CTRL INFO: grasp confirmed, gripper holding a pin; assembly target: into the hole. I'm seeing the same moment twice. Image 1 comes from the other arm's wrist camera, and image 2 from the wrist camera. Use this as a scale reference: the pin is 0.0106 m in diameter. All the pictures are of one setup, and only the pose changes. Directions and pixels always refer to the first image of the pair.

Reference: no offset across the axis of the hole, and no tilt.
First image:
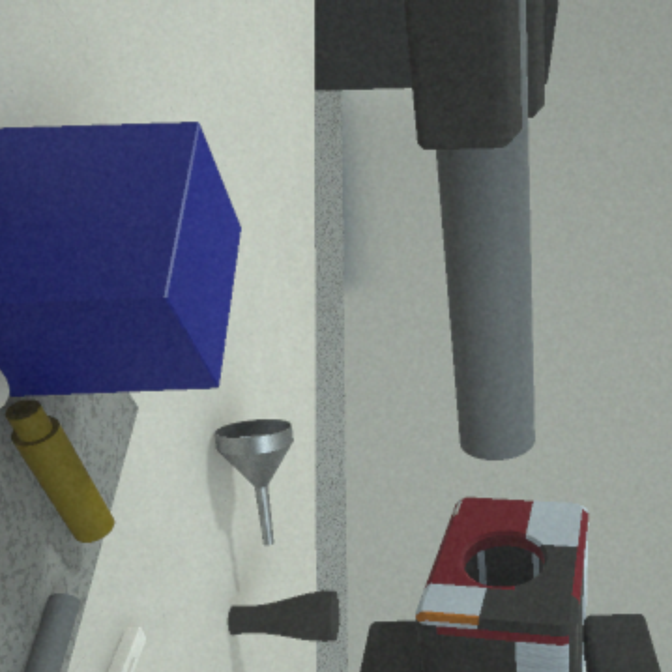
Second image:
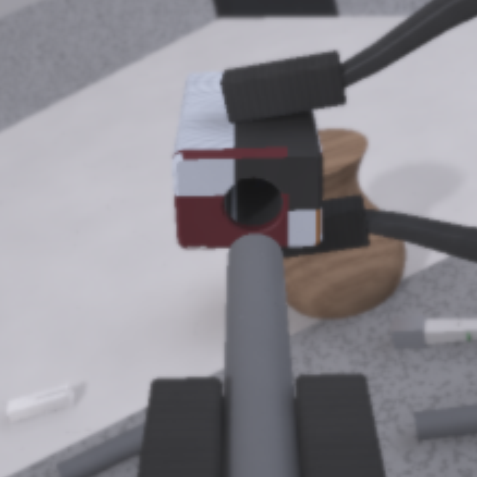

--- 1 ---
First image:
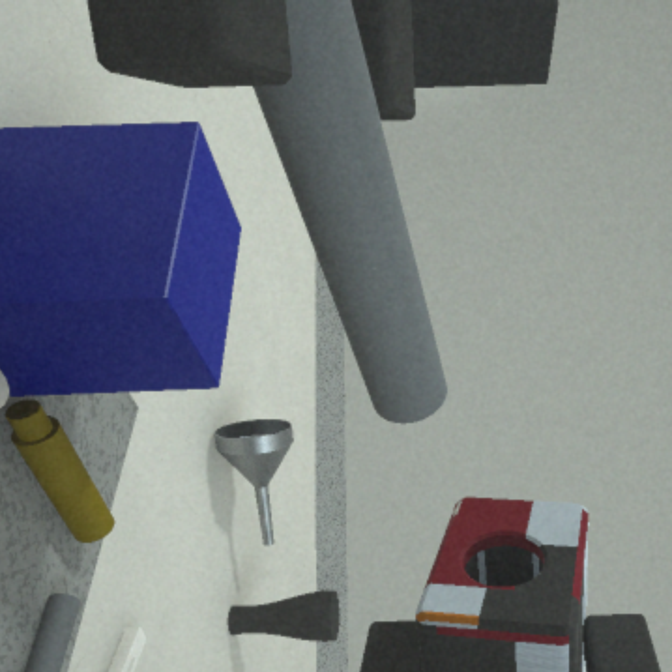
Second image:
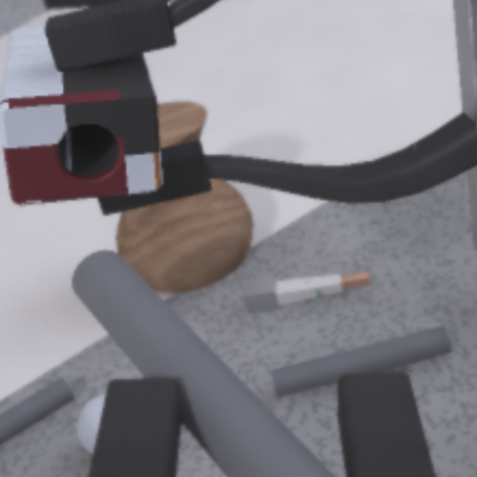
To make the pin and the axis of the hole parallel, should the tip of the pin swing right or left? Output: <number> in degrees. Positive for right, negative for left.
-6
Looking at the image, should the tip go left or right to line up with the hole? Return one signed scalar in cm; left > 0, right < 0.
-1.16
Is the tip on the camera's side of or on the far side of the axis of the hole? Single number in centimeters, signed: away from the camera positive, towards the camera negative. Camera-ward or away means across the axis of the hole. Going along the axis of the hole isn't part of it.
0.34
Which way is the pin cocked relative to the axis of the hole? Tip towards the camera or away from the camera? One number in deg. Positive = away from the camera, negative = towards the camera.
21
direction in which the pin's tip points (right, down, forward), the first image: [0.13, 0.60, 0.79]

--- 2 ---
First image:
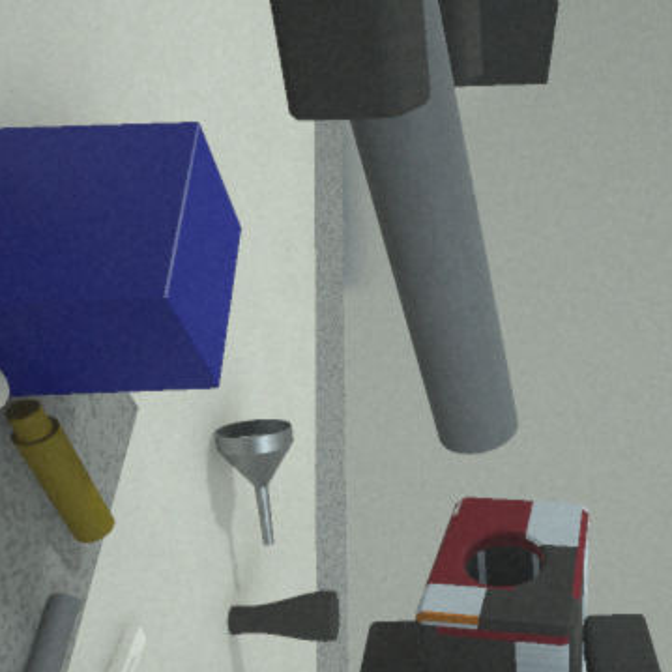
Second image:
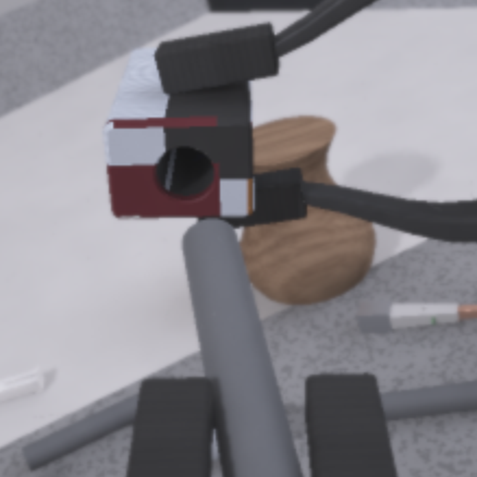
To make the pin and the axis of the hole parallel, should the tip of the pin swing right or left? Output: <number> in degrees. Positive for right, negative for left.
-7
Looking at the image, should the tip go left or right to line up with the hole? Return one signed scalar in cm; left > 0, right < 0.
-0.25
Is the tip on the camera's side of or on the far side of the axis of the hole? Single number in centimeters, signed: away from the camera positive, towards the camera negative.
-0.57
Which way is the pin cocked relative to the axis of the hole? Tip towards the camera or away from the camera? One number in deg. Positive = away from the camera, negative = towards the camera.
8
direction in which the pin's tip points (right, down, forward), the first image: [0.18, 0.76, 0.62]

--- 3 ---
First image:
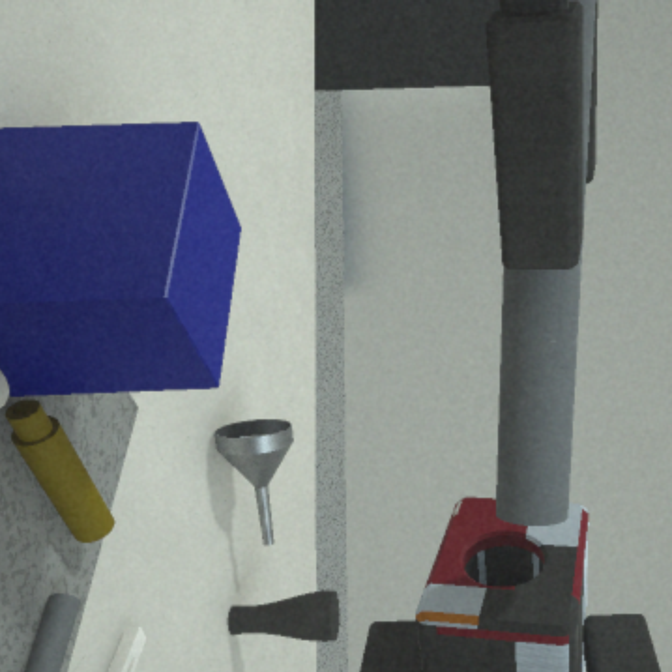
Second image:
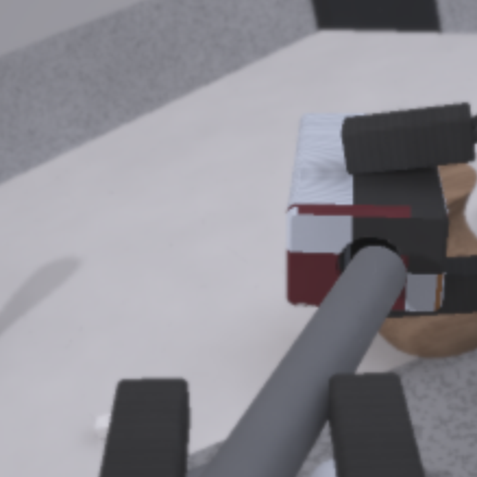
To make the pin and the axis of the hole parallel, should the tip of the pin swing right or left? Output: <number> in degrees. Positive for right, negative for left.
4
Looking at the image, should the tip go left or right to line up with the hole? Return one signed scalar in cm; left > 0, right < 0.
0.45
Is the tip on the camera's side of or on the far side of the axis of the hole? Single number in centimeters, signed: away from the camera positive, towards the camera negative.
-0.20
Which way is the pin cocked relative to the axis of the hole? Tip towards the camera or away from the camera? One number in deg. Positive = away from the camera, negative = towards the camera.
-19
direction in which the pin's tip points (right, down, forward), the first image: [-0.03, 0.98, 0.22]
